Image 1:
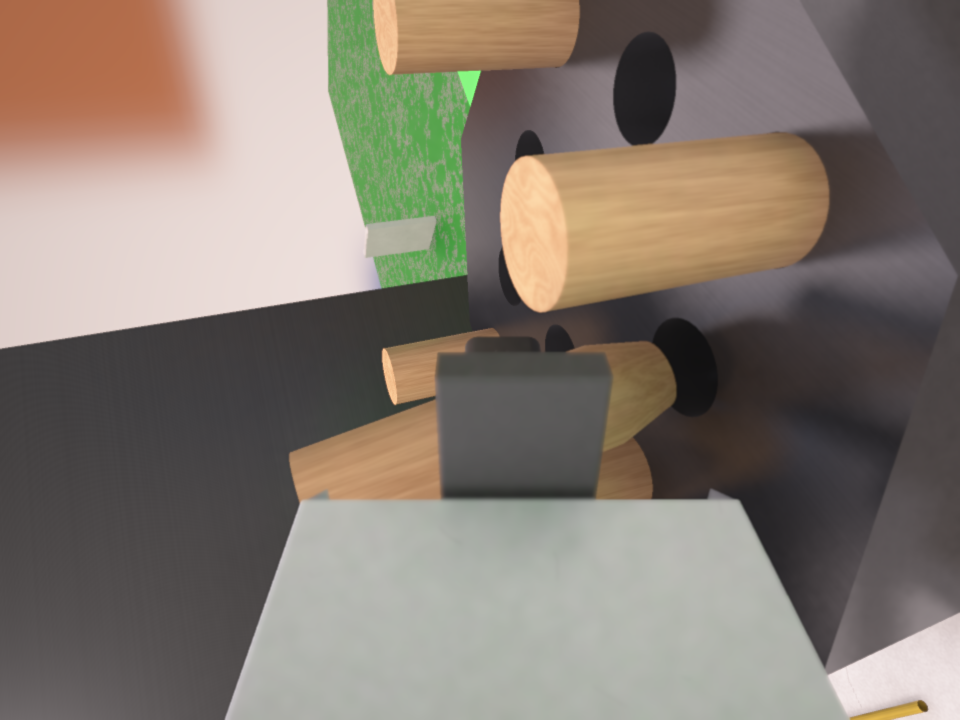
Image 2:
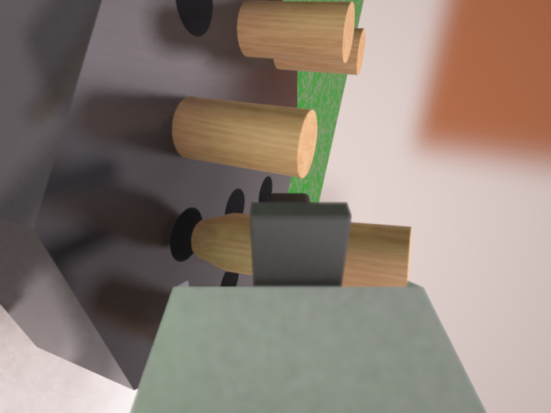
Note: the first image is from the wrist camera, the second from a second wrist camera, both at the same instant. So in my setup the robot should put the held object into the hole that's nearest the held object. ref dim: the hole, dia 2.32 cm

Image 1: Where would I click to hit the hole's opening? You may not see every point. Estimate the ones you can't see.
(681, 367)
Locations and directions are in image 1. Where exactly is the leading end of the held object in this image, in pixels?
(654, 374)
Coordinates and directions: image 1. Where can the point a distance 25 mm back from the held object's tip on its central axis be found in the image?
(555, 412)
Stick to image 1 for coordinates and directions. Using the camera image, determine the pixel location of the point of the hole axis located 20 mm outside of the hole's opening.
(606, 385)
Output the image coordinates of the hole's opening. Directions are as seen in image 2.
(187, 234)
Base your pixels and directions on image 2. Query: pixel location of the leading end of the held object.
(203, 238)
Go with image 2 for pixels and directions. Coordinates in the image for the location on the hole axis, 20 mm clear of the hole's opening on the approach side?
(230, 245)
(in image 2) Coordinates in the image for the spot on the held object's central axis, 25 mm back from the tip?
(258, 244)
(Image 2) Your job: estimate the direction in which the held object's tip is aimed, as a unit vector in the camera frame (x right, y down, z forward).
[-0.92, -0.06, 0.39]
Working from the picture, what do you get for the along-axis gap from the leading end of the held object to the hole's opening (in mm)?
7.5
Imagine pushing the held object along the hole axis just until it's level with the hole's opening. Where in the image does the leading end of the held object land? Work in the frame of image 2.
(187, 234)
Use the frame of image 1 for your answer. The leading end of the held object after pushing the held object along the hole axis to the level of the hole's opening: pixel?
(682, 367)
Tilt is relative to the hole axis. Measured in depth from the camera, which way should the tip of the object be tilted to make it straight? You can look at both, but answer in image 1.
Away from the camera
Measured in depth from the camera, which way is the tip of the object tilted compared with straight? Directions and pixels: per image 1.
Toward the camera
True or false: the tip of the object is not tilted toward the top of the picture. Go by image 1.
False
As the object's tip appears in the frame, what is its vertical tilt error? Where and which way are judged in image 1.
Tip tilted up
